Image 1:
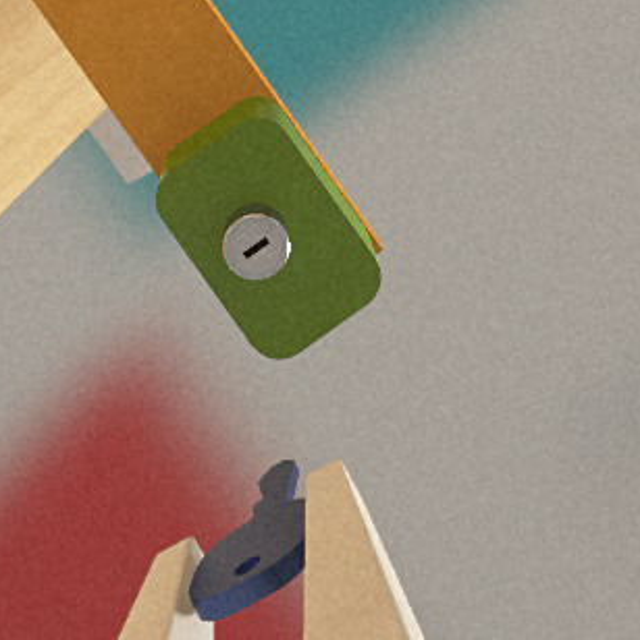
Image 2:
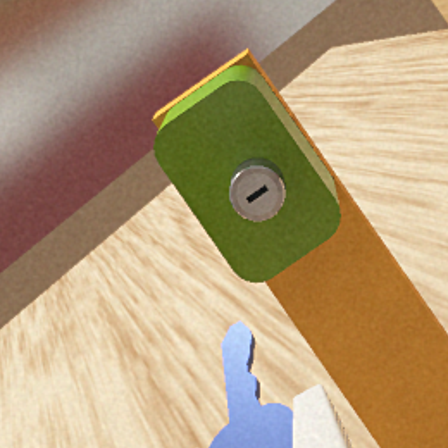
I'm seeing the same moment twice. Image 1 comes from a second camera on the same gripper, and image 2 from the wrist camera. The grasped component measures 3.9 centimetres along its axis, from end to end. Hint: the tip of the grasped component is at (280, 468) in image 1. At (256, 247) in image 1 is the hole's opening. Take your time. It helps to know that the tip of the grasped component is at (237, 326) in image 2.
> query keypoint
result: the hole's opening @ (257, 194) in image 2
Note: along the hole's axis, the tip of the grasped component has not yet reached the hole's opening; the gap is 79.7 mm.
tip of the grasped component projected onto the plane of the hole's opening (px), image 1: (266, 263)
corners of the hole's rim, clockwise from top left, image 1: (242, 252), (265, 236), (270, 242), (246, 259)
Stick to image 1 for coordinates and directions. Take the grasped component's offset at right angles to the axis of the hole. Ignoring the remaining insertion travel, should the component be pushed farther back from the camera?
No.
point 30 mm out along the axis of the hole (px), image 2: (255, 237)
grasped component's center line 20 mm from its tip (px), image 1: (266, 522)
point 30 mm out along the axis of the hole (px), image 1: (258, 303)
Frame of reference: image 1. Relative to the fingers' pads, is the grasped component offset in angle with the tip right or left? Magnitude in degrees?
0°
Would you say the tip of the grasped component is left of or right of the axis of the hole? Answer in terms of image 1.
right
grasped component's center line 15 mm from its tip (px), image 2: (245, 390)
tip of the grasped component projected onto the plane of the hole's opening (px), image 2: (249, 180)
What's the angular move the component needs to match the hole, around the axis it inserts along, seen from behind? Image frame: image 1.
7 degrees counterclockwise
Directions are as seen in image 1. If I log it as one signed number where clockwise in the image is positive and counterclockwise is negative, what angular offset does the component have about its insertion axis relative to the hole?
7°
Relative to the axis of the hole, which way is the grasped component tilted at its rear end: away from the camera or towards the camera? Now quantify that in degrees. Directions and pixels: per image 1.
15° towards
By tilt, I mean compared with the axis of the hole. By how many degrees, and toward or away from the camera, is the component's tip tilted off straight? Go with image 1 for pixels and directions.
15 degrees, away from the camera.
